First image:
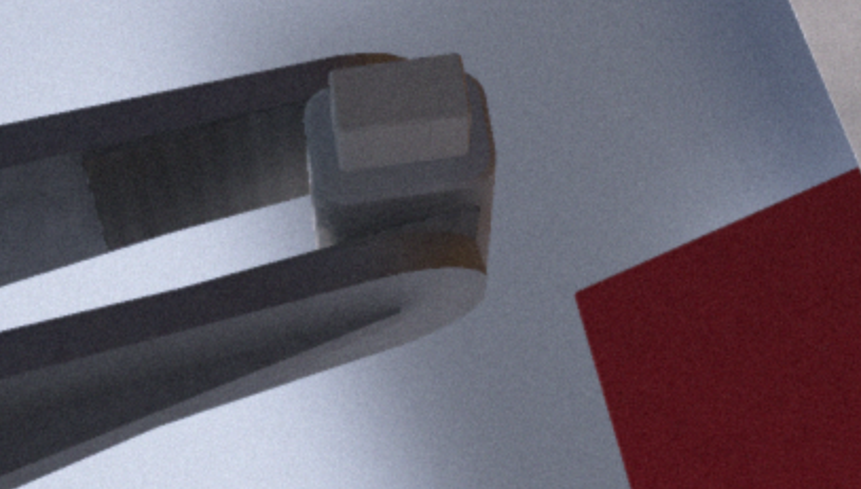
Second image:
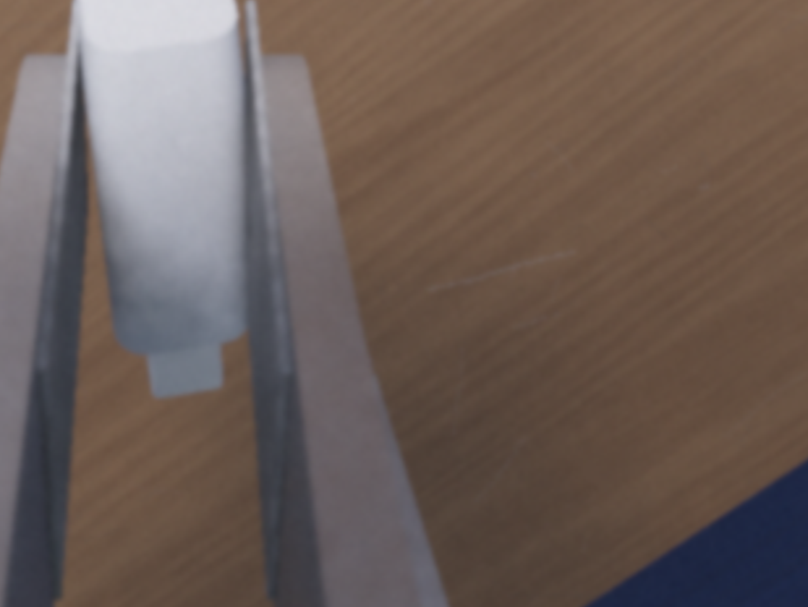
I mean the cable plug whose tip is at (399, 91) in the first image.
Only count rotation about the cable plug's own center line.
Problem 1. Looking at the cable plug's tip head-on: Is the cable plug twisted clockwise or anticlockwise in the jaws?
Clockwise
